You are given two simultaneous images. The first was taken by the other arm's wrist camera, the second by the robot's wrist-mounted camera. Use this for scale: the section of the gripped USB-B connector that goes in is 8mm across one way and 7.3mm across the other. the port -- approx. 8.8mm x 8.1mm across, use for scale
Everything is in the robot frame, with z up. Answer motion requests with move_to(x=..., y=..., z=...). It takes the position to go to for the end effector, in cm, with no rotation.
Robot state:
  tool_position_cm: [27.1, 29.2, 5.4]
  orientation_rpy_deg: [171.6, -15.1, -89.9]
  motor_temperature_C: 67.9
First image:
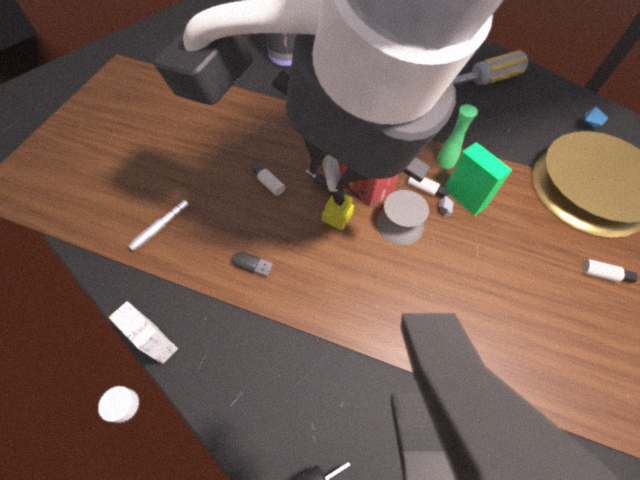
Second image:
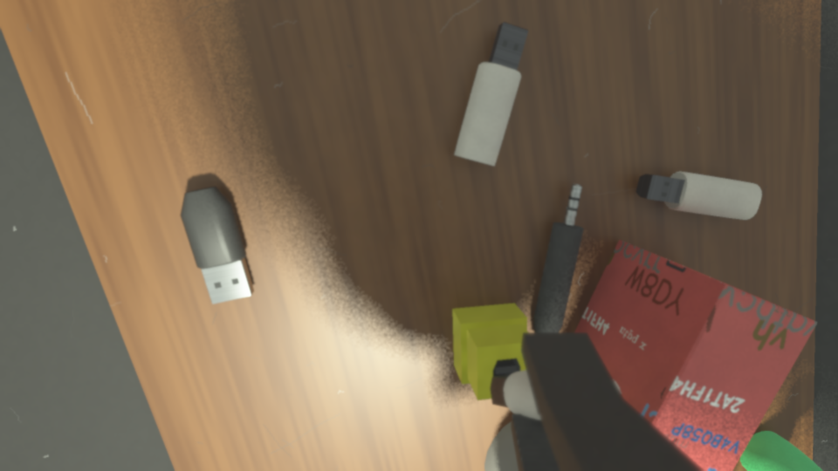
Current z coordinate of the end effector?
5.4
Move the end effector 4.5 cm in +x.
move_to(x=31.6, y=29.2, z=5.4)
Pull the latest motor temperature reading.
67.9 C
